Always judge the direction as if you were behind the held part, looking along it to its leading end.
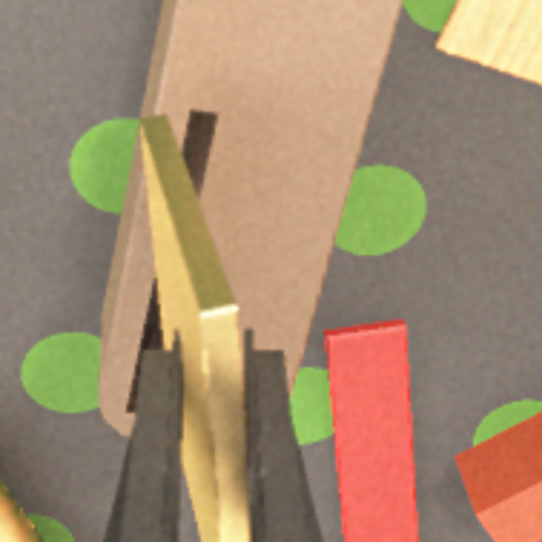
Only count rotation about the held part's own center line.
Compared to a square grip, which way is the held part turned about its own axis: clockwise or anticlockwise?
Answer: Anticlockwise
